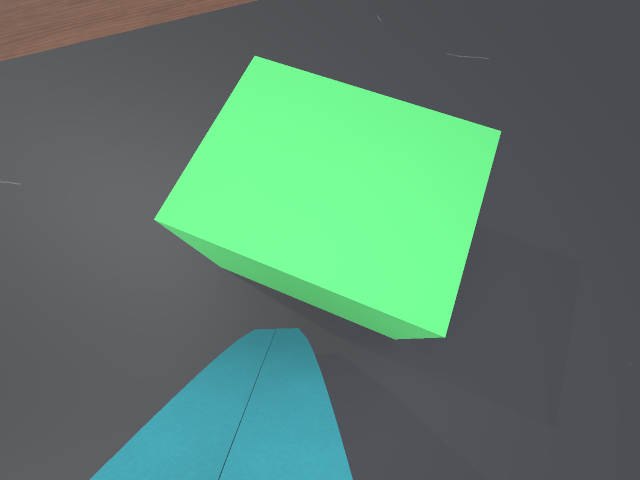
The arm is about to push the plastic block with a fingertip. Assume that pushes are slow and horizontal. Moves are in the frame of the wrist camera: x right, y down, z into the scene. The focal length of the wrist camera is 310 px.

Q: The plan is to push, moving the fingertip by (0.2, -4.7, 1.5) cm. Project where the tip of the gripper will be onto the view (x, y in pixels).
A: (288, 224)

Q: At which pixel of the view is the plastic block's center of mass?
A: (332, 213)

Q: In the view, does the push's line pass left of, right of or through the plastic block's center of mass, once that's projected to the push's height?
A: Left of it

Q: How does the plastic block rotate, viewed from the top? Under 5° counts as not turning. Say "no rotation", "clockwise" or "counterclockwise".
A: clockwise

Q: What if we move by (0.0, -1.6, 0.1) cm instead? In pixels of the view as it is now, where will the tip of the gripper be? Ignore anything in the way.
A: (278, 305)
